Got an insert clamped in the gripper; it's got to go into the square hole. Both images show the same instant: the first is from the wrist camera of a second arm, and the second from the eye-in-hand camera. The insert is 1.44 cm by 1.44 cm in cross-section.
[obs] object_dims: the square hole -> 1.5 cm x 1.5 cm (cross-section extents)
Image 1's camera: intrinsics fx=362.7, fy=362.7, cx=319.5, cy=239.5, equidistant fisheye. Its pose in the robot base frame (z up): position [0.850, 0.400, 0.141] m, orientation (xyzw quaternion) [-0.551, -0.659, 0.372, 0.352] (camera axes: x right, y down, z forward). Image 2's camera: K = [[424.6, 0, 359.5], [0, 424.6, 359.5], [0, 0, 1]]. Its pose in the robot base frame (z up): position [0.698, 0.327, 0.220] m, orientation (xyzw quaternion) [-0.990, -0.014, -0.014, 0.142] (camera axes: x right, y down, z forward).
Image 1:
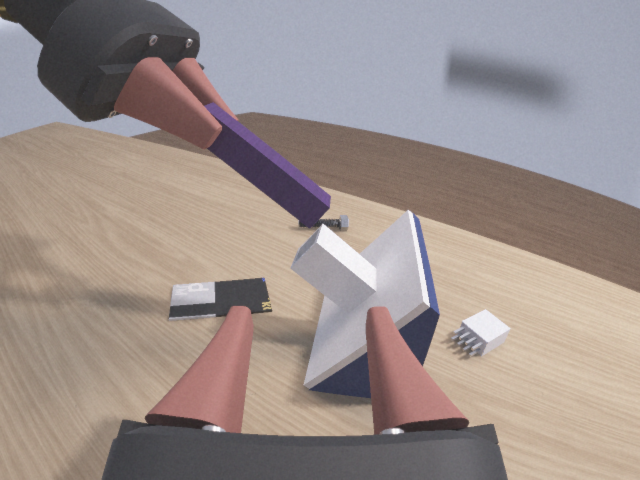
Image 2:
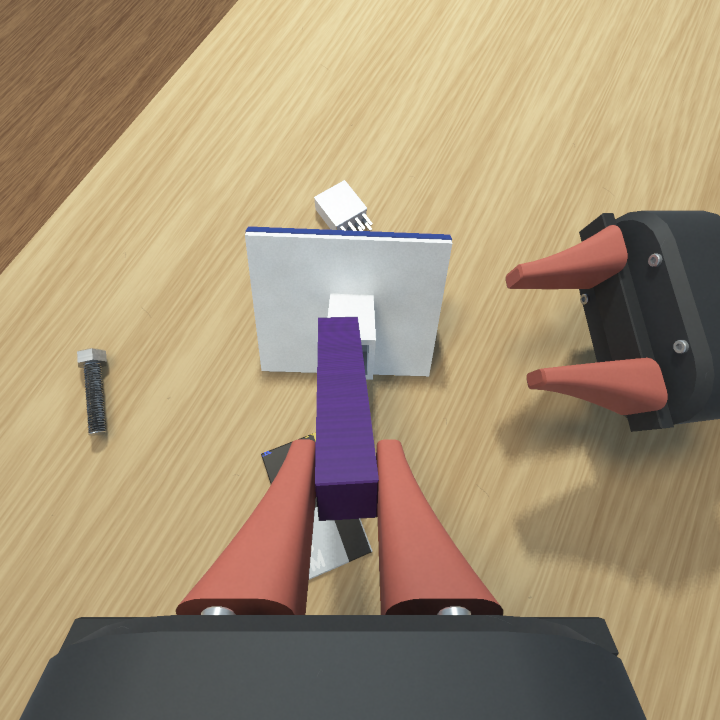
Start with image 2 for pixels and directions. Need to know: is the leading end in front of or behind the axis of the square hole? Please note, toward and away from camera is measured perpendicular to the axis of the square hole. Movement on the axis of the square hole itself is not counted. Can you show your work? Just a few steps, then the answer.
Image 2: leading end at [338, 333], square hole at [349, 359]
Image 1: leading end at [321, 212], square hole at [306, 245]
Let g be the gap along the axis, d the offset away from image 2's camera, and s the offset to the right in image 2
s ≈ -4.8 mm
In image 2 it looks -9.8 mm out along the axis: 0.59 g + 0.8 d + 0.02 s = -9.8
In image 1 it looks 4.7 mm out along the axis: 0.98 g + 0.09 d - 0.16 s = 4.7
Solving: g = 5.5 mm, d = -16.2 mm
Final answer: in front
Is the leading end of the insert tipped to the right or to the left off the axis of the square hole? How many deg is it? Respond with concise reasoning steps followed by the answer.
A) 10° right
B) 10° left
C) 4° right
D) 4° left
Leading end at [338, 333]
50 mm back along its center line: [343, 430]
If it were straight, that would be at [331, 431]
The difference has a component of 12.4 px to the right
At about 3.61 px/mm, that's 12.4 / 3.61 = 3.4 mm
Its tail end leans asin(3.4 / 50) = 4° that way, so its leading end points to the left
Final answer: D
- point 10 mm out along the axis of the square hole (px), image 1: [291, 232]
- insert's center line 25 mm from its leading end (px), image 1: [279, 179]
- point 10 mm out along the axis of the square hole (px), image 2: [349, 375]
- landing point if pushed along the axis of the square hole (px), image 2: [339, 325]
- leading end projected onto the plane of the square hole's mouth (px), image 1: [329, 219]
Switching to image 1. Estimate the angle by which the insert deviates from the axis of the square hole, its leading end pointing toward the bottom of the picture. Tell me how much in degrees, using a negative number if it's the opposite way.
-2
